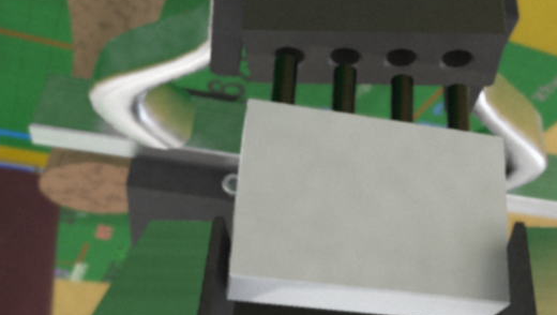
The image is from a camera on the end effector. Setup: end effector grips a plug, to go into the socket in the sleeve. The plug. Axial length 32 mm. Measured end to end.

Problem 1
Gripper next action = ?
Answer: Roll the plug 13° counterclockwise, as seen from its back end. Move the plug 3.4 mm away from the camera. Then guide it straight in.

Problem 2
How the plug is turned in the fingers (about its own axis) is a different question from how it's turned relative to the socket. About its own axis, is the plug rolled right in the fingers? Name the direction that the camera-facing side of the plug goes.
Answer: Yes
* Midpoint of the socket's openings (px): (373, 59)
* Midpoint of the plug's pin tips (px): (373, 76)
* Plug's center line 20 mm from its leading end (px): (369, 209)
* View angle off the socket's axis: 53°
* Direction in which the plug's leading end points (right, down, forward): [0.03, -0.92, 0.38]
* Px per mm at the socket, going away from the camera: 4.3
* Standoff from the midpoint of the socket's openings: 5.2 mm
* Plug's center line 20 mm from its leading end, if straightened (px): (371, 209)
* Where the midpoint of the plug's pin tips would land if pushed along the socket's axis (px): (374, 44)
